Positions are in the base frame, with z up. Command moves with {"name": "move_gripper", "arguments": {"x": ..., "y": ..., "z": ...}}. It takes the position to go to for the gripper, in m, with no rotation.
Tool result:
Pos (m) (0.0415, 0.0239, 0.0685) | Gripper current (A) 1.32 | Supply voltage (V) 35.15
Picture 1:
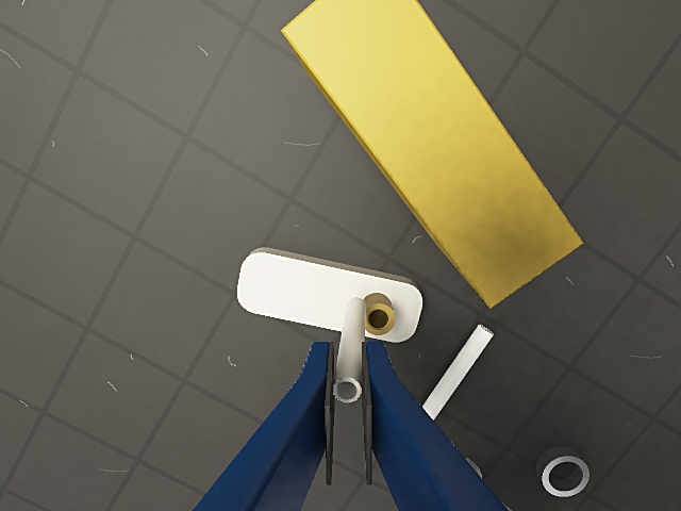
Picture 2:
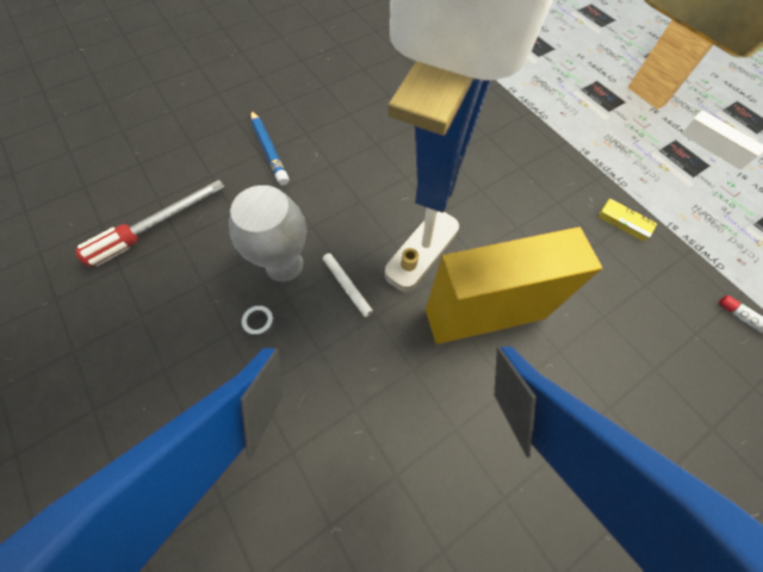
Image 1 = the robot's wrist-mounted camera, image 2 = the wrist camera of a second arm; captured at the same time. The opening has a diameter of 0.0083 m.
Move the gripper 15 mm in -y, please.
{"name": "move_gripper", "arguments": {"x": 0.0415, "y": 0.0089, "z": 0.0685}}
